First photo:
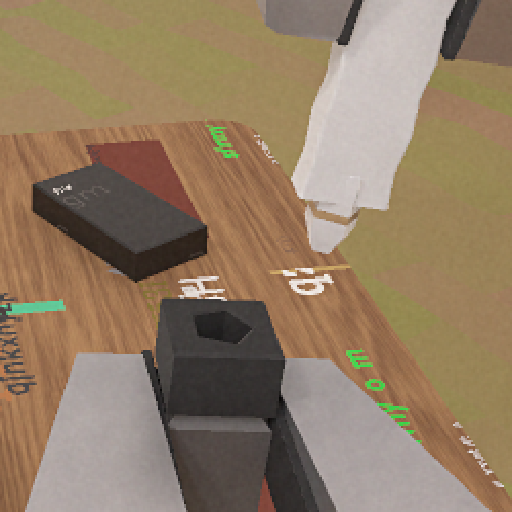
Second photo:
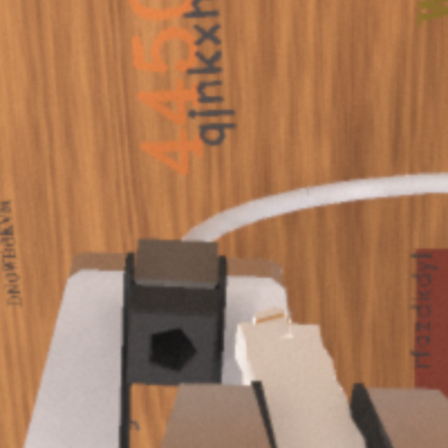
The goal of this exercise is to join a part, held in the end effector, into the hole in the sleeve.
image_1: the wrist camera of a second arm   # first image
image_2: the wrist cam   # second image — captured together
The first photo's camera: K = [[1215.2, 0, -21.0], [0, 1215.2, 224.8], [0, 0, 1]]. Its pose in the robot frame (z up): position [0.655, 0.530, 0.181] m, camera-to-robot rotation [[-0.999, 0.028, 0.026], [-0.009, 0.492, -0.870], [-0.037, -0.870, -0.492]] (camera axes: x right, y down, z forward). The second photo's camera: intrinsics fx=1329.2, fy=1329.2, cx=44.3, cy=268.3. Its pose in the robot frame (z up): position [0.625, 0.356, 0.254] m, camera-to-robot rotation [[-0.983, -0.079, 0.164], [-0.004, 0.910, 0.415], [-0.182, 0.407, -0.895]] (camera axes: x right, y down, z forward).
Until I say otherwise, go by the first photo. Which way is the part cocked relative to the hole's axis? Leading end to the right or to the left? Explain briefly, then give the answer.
Leading end at [321, 247]
20 mm back along its center line: [379, 64]
If it were straight, that would be at [357, 62]
The difference has a component of 23.1 px to the right
At about 11.15 px/mm, that's 23.1 / 11.15 = 2.1 mm
Its back end leans asin(2.1 / 20) = 6° that way, so its leading end points to the left
Answer: Left
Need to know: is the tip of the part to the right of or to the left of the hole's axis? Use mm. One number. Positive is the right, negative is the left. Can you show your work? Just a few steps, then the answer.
Leading end at [321, 247], hole at [221, 325]
Gap along the axis ≈ 4.9 mm
Pushed straight in, it lands at [313, 288]
Its miss has a component of 84.3 px to the right
Scale that way ≈ 10.23 px/mm
Offset = 84.3 / 10.23 = 8.2 mm
Answer: 8.2
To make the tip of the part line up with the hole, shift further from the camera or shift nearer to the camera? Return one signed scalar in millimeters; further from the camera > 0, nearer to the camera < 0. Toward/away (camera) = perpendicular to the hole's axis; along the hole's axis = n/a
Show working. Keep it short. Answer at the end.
The first photo: leading end at [321, 247], hole at [221, 325]
The second photo: leading end at [268, 317], hole at [171, 350]
Let g be the gap along the axis, d the offset away from the first photo's camera, and s the offset to the right in the first photo
s ≈ 8.2 mm
In the first photo it looks 9.4 mm out along the axis: 0.84 g + 0.54 d - 0.02 s = 9.4
In the second photo it looks -4.5 mm out along the axis: 0.46 g - 0.86 d + 0.24 s = -4.5
Solving: g = 4.9 mm, d = 10.1 mm
Answer: -10.1
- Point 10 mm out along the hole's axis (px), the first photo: [235, 236]
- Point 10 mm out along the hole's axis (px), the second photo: [169, 390]
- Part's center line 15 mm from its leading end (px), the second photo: [289, 381]
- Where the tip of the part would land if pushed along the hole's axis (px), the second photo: [266, 298]
